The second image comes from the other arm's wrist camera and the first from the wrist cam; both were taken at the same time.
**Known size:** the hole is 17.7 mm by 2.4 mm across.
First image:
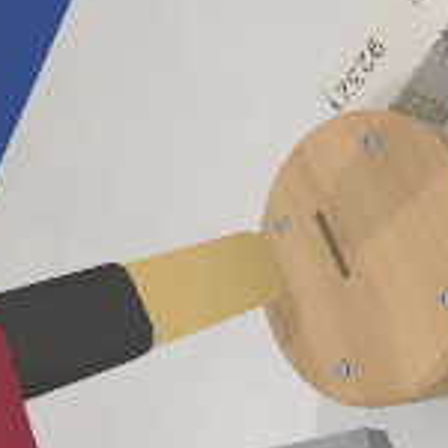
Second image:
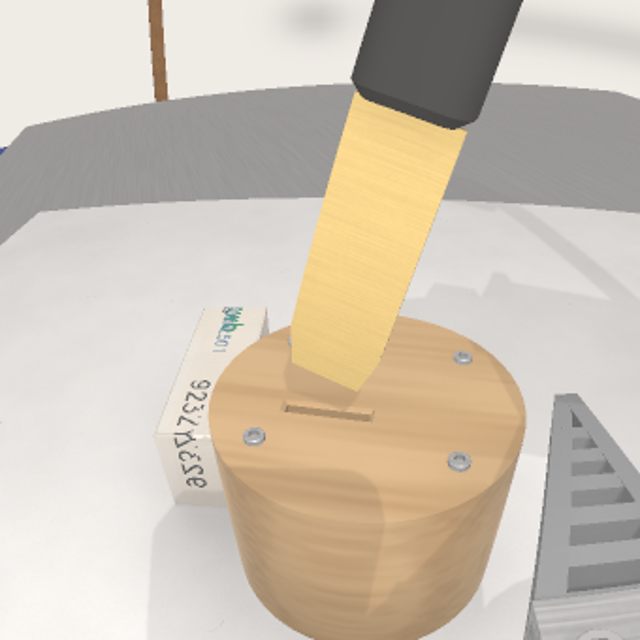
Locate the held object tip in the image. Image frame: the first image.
(276,260)

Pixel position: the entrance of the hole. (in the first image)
(329,243)

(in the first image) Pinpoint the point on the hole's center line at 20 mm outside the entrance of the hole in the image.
(273,238)

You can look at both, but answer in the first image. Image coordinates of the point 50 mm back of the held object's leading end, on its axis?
(126,310)

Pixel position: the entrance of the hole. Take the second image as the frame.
(327,410)

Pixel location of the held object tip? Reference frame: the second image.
(324,376)

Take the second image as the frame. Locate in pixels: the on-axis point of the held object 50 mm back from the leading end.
(412,107)

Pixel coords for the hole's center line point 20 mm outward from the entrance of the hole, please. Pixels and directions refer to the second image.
(324,328)

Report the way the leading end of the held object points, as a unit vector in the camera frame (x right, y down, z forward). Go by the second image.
[-0.29, 0.76, 0.58]

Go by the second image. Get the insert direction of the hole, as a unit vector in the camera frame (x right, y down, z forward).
[-0.03, 0.81, 0.58]

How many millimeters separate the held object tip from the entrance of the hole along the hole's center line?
14 mm

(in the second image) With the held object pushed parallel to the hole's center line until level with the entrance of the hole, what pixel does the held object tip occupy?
(327,432)

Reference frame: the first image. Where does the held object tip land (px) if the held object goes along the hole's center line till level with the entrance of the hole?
(314,262)

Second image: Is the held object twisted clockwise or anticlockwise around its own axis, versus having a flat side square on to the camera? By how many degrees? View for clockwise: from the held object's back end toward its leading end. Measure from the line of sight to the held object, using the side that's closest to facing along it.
clockwise, 10°

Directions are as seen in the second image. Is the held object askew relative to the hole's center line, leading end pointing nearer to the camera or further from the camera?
further

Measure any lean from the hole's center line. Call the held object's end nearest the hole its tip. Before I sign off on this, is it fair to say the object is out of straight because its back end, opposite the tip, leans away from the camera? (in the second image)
No

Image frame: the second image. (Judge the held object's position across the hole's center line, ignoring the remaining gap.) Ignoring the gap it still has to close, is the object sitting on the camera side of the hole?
Yes

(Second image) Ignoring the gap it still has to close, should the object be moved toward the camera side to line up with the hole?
No

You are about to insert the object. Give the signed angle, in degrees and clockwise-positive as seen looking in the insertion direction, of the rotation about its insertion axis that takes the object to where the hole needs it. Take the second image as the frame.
-9°

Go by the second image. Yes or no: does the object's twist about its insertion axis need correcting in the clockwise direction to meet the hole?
No

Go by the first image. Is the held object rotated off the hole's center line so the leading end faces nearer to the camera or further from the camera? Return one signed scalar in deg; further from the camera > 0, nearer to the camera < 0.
9

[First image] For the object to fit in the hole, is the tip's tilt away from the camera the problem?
Yes
